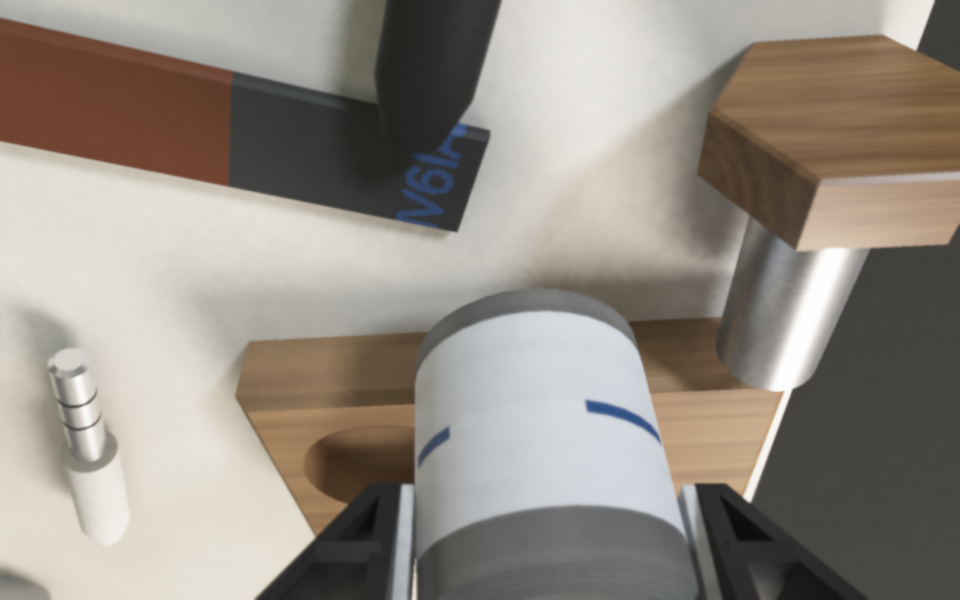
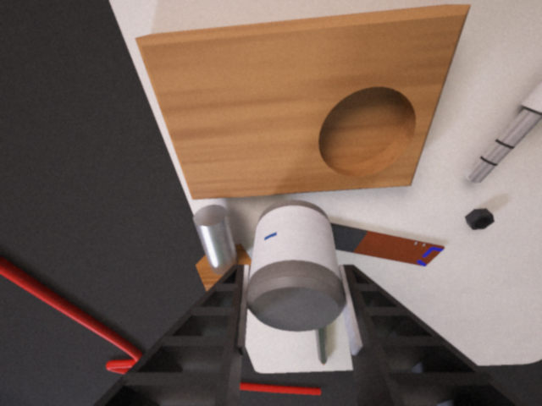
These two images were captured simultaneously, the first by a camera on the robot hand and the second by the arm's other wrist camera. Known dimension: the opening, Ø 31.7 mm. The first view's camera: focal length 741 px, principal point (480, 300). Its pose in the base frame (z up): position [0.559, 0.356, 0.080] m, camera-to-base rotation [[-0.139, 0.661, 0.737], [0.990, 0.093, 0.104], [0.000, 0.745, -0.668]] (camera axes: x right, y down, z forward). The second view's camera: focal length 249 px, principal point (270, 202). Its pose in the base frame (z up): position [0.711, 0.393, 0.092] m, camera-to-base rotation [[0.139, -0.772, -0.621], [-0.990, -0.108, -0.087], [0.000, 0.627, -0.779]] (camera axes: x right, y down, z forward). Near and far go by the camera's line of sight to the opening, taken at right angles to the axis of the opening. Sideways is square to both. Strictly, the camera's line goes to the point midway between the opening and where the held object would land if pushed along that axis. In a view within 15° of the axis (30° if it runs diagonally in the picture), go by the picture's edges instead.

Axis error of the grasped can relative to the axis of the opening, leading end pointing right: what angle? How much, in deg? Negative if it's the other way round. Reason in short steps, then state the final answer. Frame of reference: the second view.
Leading end at (293, 225)
30 mm back along its center line: (294, 287)
If it were straight, that would be at (299, 288)
The difference has a component of 4.9 px left
At about 2.96 px/mm, that's 4.9 / 2.96 = 1.7 mm
Its tail end leans asin(1.7 / 30) = 3° that way, so its leading end points right
=> 3
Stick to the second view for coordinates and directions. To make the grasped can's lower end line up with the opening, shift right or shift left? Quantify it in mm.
Right, 34.5 mm
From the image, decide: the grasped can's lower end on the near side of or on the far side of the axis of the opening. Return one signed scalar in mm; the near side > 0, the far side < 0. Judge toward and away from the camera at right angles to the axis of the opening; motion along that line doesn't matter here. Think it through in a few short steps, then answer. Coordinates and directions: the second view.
The second view: leading end at (293, 225), opening at (365, 137)
The first view: leading end at (524, 351), opening at (391, 472)
Let g be the gap along the axis, d the offset away from the second view's camera, and s the offset to the right in the second view
s ≈ -34.5 mm
In the second view it looks 12.9 mm out along the axis: 0.51 g + 0.8 d + 0.31 s = 12.9
In the first view it looks -17.5 mm out along the axis: 0.88 g - 0.42 d + 0.23 s = -17.5
Solving: g = 2.5 mm, d = 27.9 mm
=> -27.9
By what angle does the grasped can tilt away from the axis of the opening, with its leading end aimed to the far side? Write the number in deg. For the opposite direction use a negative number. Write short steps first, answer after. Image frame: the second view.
Leading end at (293, 225)
30 mm back along its center line: (294, 287)
If it were straight, that would be at (299, 288)
The difference has a component of 1.4 px to the near side
At about 1.83 px/mm, that's 1.4 / 1.83 = 0.8 mm
Its tail end leans asin(0.8 / 30) = 2° that way, so its leading end points to the far side
=> 2
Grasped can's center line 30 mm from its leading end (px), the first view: (550, 561)
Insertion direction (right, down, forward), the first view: [0.00, -0.74, 0.67]
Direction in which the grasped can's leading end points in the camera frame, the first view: [-0.06, -0.75, 0.66]
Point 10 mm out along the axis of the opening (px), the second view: (375, 150)
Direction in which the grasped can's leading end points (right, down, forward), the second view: [0.06, -0.62, 0.78]
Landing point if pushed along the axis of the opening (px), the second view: (293, 221)
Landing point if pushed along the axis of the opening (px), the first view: (523, 338)
